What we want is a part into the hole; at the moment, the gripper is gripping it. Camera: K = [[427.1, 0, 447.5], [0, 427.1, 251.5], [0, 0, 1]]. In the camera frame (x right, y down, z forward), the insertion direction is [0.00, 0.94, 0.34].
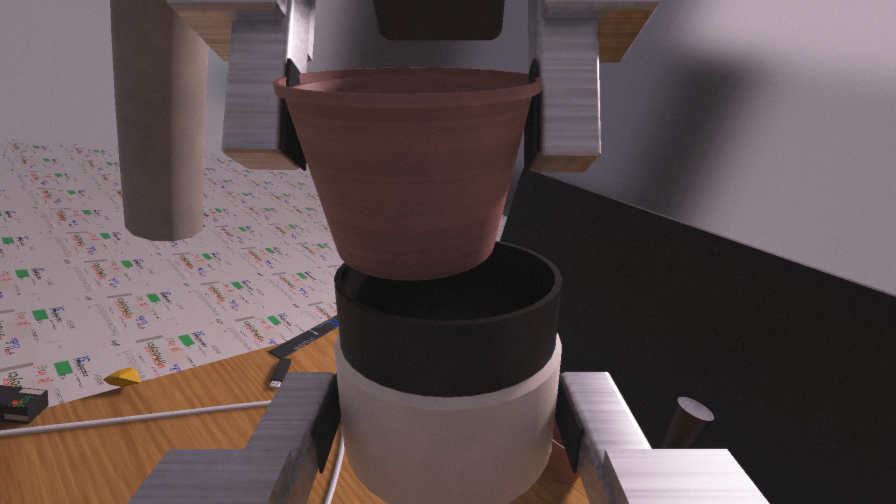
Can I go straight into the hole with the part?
Not yet. Tilt the part's tail end 7.9 degrees farther from the camera, pivoting on its leading end. Move the part 0.008 m right and 0.006 m closer to the camera. Then push it straight in.
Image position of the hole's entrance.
x=447, y=269
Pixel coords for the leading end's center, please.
x=416, y=240
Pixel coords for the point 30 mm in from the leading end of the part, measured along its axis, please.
x=412, y=119
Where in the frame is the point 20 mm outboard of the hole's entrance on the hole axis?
x=447, y=190
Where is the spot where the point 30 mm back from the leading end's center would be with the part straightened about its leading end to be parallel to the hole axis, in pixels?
x=413, y=117
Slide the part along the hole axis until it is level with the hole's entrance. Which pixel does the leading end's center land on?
x=417, y=262
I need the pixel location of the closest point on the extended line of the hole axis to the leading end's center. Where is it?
x=447, y=247
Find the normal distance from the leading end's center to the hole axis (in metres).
0.010 m
